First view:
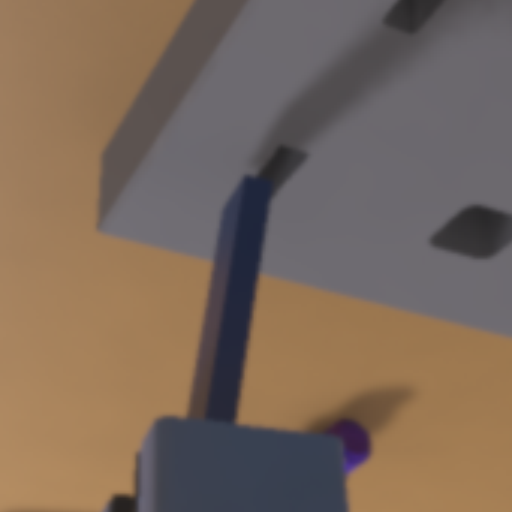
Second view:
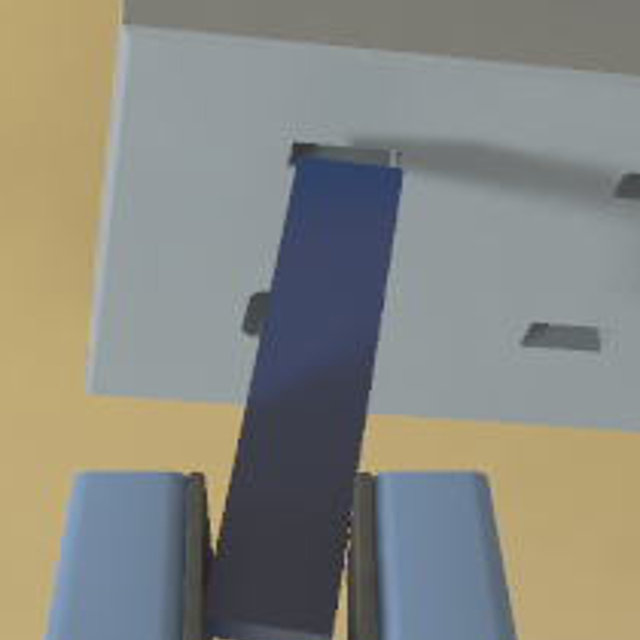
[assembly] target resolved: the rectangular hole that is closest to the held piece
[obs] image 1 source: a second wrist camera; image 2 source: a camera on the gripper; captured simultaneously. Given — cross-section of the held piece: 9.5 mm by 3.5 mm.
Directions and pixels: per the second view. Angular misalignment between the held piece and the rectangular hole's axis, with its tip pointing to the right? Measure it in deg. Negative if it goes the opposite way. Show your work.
Tip at (350, 174)
30 mm back along its center line: (298, 458)
If it were straight, that would be at (358, 483)
The difference has a component of 59.0 px to the left
At about 12.61 px/mm, that's 59.0 / 12.61 = 4.7 mm
Its rear end leans asin(4.7 / 30) = 9° that way, so its tip points to the right
So: 9

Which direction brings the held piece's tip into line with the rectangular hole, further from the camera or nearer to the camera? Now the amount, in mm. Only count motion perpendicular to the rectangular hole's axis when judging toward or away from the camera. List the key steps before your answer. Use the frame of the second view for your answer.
The second view: tip at (350, 174), rectangular hole at (343, 160)
The first view: tip at (247, 195), rectangular hole at (276, 173)
Let g be the gap along the axis, d the offset away from the second view's camera, and s the offset to the right in the second view
s ≈ 0.6 mm
In the second view it looks 1.3 mm out along the axis: 0.82 g + 0.58 d = 1.3
In the first view it looks -3.5 mm across the axis (right is positive): 0.95 d + 0.3 s = -3.5
Solving: g = 4.3 mm, d = -3.9 mm
So: further, 3.9 mm

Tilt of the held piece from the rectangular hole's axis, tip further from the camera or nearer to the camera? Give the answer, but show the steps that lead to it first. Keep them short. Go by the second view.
If it were straight, the held piece would be seen about 55° from end-on
It's seen about 49° from end-on
Its rear end leans 55 - 49 = 6° nearer to the camera, so its tip points further from the camera
So: further

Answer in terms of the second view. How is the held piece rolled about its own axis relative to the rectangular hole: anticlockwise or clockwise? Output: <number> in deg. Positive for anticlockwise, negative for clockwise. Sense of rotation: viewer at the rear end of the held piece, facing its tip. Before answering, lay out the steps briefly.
Across its tip, its midline runs from (298, 168) to (402, 181)
Matched to the rectangular hole, that would run from (298, 162) to (401, 186)
So it's rolled about 9° anticlockwise
So: 9
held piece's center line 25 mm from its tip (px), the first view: (215, 391)
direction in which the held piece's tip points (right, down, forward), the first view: [0.15, -0.90, 0.40]
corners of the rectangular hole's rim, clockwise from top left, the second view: (294, 143), (400, 152), (391, 176), (287, 167)
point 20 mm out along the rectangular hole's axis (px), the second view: (348, 348)
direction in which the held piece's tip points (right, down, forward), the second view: [0.16, -0.78, 0.61]
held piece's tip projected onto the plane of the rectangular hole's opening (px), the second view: (349, 135)
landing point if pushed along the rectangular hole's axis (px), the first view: (246, 166)
